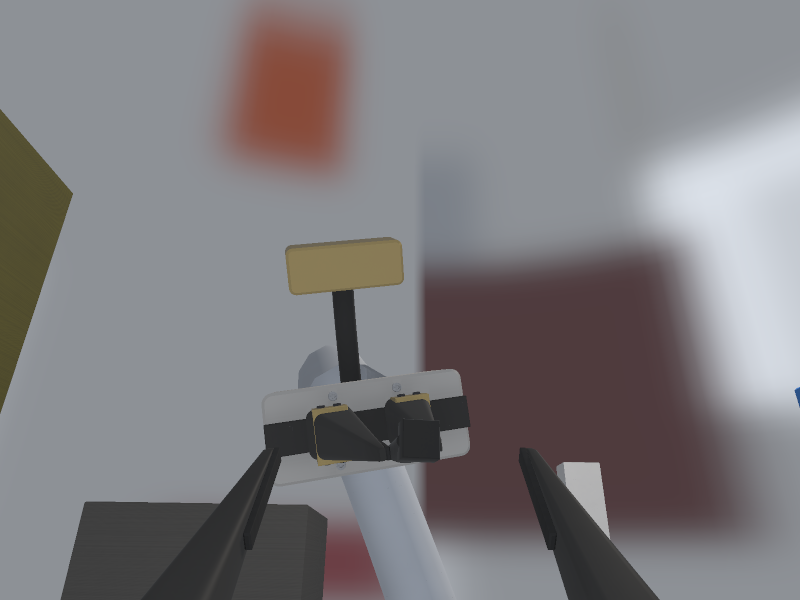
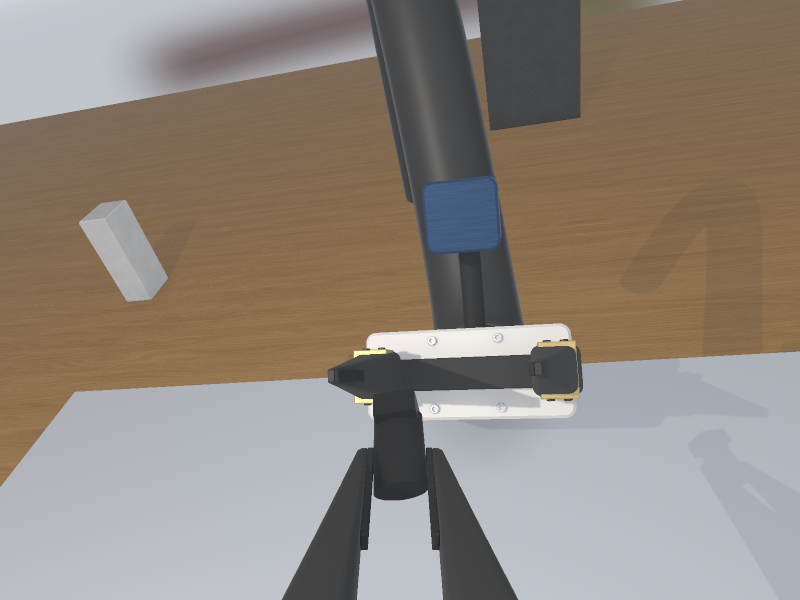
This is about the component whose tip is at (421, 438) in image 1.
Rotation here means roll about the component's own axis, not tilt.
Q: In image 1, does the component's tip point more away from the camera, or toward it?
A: Toward
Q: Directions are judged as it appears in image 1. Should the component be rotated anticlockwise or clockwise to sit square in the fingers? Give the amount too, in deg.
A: Anticlockwise, 11 degrees
